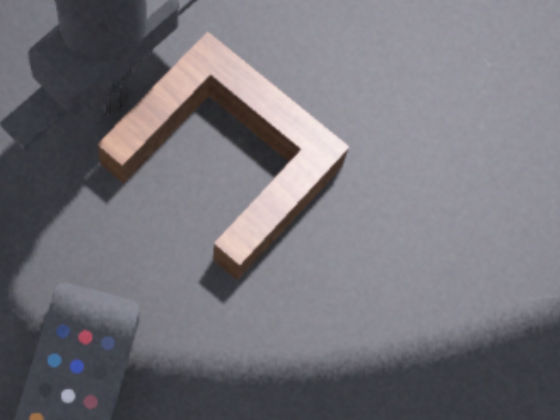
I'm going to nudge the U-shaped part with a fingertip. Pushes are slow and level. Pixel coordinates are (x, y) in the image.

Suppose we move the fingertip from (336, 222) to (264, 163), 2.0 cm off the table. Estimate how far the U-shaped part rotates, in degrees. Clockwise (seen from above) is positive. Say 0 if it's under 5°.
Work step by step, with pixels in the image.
In the image, it goes mostly left.
The center of mass is at (233, 143). Projected to the push's height, it's at (234, 138).
The push's line passes through the center of mass.
Pushing left, through the center of mass, slides it with almost no turn.
Answer: 0
